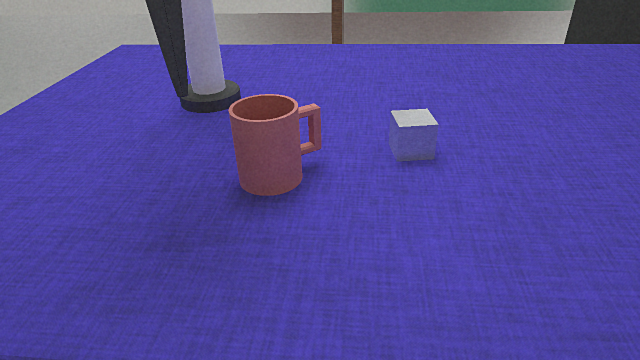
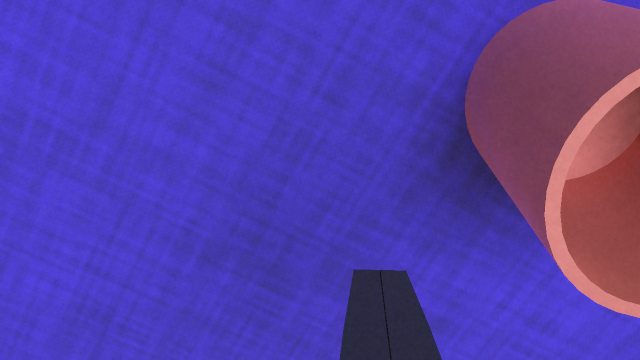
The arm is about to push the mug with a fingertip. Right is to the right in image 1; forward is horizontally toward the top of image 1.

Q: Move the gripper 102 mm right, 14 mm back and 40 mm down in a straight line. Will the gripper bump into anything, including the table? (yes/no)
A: no
